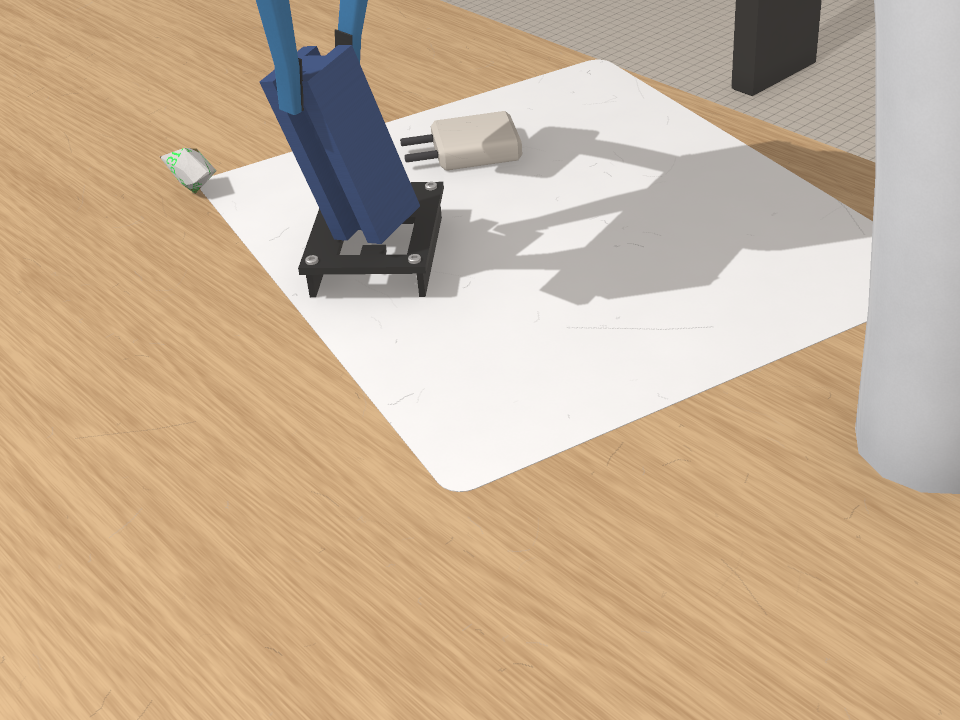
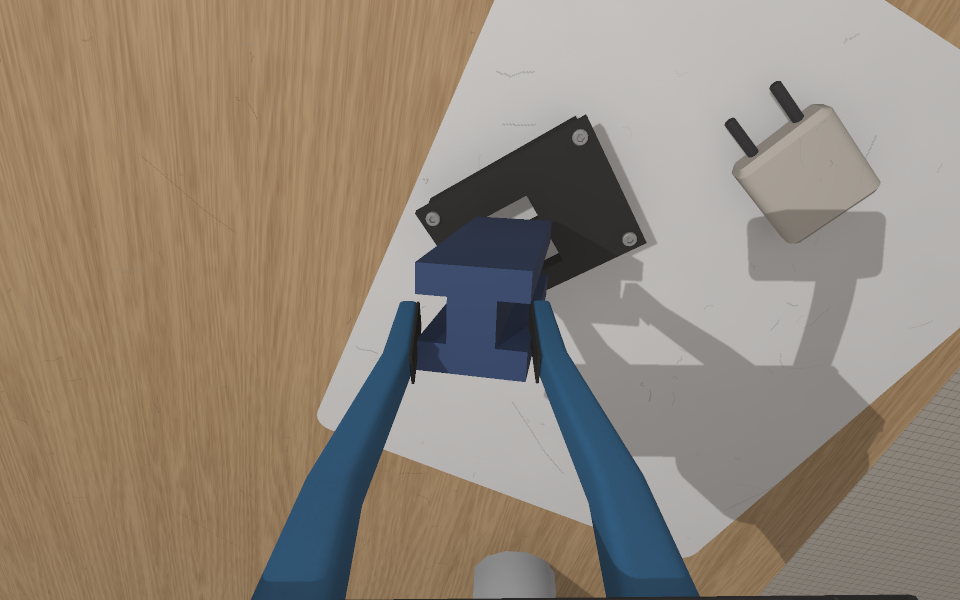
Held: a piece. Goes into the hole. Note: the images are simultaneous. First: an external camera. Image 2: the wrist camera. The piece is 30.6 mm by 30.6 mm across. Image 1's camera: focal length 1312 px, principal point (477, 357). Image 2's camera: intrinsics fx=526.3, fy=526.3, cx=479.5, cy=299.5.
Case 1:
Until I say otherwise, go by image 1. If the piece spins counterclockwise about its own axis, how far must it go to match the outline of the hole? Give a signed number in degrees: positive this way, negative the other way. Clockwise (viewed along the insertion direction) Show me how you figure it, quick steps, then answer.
Across its tip, its midline runs from (357, 241) to (396, 204)
Matched to the hole, that would run from (372, 240) to (381, 205)
So it's rolled about 31° clockwise
Answer: 31

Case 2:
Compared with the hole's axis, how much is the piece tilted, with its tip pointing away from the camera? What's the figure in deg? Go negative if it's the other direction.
-3

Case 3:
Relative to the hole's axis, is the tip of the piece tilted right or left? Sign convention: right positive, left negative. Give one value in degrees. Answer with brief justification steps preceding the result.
Tip at (377, 222)
50 mm back along its center line: (335, 130)
If it were straight, that would be at (364, 125)
The difference has a component of 29.1 px left
At about 2.26 px/mm, that's 29.1 / 2.26 = 12.9 mm
Its rear end leans asin(12.9 / 50) = 15° that way, so its tip points right
Answer: 15

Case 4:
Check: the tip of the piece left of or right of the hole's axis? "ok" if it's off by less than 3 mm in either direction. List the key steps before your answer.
Tip at (377, 222), hole at (376, 235)
Gap along the axis ≈ 7.1 mm
Pushed straight in, it lands at (378, 235)
Its miss has a component of 2.1 px right
Scale that way ≈ 2.14 px/mm
Offset = 2.1 / 2.14 = 1.0 mm
Answer: ok

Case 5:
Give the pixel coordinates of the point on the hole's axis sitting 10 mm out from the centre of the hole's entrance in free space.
(374, 217)

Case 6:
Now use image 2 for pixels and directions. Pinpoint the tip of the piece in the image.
(511, 255)

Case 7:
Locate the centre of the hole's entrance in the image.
(510, 246)

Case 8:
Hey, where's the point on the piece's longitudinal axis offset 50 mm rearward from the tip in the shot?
(491, 288)

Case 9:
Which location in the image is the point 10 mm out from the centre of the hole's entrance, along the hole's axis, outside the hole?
(510, 257)

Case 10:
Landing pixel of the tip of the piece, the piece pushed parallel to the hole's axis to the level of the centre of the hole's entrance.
(511, 248)
